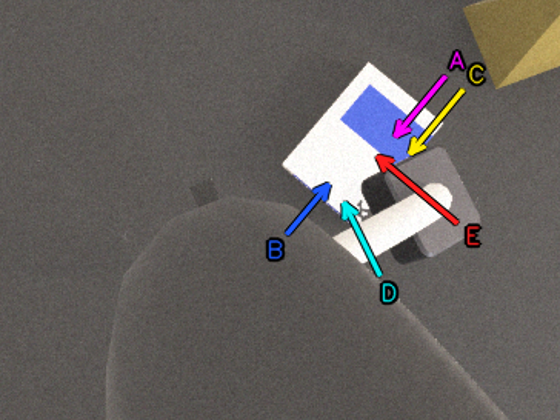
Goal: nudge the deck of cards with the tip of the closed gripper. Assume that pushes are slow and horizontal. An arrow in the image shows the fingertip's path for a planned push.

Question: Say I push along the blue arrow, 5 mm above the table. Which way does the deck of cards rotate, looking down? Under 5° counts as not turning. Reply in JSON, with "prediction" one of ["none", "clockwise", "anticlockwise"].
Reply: {"prediction": "none"}
